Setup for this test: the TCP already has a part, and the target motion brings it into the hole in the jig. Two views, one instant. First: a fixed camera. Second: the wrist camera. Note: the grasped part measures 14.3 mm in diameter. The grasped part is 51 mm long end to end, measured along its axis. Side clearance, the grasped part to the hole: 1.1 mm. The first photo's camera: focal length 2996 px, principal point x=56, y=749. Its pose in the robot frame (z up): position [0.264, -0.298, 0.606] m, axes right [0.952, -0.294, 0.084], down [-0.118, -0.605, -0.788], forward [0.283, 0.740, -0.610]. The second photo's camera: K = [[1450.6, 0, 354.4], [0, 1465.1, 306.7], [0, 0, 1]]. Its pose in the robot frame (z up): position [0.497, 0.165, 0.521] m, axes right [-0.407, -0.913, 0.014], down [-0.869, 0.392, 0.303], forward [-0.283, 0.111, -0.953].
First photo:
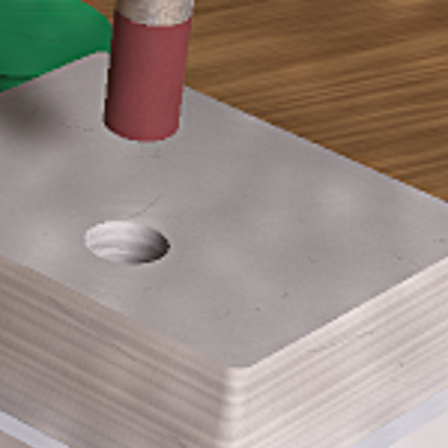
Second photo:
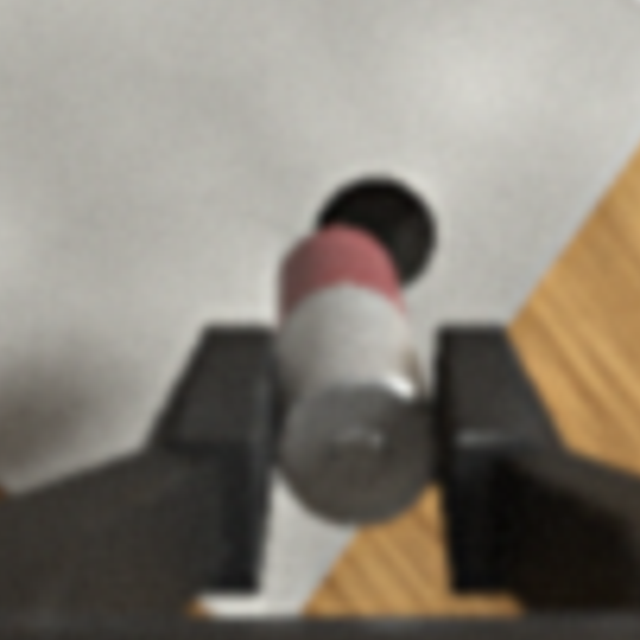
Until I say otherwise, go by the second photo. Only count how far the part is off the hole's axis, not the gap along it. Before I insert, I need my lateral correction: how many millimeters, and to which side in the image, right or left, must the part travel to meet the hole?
5.4 mm, right

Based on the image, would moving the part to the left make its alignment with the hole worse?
Yes

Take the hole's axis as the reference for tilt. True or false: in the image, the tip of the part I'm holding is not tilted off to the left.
False

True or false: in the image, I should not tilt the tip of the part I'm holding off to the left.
True
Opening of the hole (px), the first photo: x=126, y=242
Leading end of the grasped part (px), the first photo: x=140, y=124
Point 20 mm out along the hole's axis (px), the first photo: x=137, y=147
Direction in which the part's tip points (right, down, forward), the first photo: [-0.08, 0.76, 0.64]
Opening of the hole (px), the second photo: x=375, y=236
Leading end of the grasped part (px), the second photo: x=335, y=286
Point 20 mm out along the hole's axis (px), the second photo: x=380, y=280
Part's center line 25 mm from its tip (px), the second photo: x=345, y=356
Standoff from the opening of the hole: 22.1 mm
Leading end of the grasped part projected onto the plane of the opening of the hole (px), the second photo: x=335, y=237
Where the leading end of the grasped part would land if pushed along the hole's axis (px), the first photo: x=129, y=229

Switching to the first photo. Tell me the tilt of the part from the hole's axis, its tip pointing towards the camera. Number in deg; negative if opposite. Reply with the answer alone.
-2.3
